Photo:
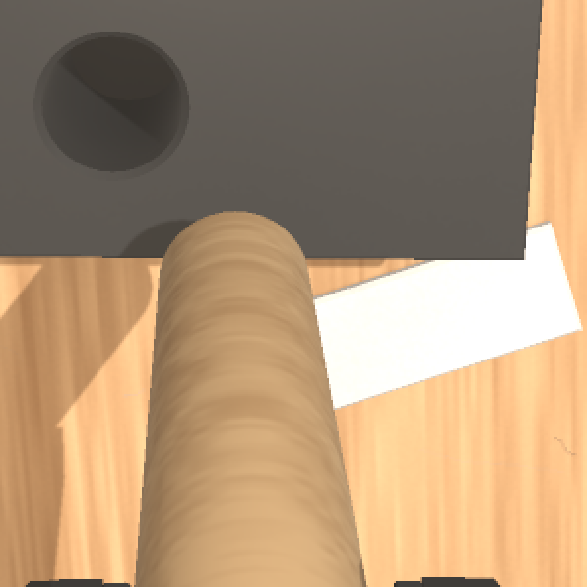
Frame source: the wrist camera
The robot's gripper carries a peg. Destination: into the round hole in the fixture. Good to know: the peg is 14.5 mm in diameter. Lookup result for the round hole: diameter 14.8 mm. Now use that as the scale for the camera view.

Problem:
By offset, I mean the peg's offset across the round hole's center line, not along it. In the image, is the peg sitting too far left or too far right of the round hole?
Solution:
Right
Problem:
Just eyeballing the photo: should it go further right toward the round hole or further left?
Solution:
It should go further left.
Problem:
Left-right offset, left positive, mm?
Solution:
-13.7 mm
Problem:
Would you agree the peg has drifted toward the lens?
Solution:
No
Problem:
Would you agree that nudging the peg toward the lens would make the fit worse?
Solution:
No
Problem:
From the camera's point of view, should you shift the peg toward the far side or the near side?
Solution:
The near side
